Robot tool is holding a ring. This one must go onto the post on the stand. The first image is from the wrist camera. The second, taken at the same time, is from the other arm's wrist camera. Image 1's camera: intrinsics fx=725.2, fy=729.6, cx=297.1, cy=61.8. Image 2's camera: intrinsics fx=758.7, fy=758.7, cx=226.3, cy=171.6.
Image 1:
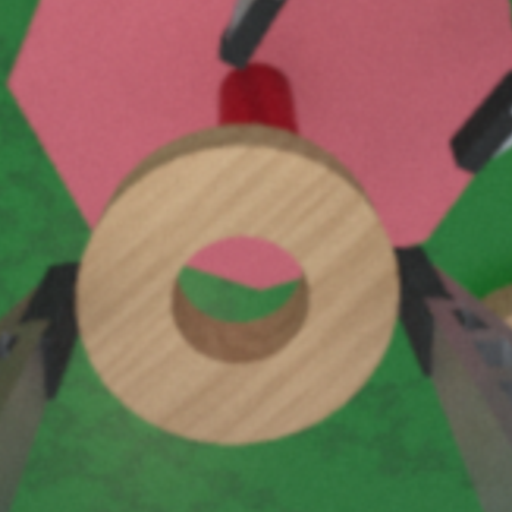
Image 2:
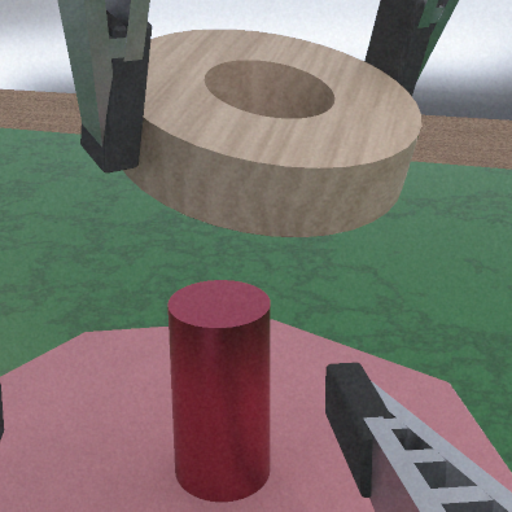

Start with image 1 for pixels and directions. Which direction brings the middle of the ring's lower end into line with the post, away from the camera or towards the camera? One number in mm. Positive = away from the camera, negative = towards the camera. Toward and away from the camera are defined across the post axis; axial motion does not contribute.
6.7

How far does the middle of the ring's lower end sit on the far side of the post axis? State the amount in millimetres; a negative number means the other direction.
-6.7

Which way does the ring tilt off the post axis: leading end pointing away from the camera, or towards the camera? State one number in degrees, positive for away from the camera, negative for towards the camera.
16.4

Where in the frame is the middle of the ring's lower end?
[240, 265]

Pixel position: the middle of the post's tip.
[262, 183]

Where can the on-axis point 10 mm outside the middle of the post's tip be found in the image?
[263, 208]

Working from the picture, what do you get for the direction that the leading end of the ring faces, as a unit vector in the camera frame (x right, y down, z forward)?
[-0.09, -0.19, 0.98]

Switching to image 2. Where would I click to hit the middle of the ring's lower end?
[258, 150]

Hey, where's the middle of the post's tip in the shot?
[219, 302]

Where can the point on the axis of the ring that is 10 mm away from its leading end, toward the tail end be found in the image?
[266, 107]

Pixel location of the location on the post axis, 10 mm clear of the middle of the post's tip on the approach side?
[218, 261]

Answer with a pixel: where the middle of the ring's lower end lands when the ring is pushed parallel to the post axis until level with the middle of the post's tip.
[258, 306]

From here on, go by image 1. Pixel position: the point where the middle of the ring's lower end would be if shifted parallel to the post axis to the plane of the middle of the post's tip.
[237, 163]
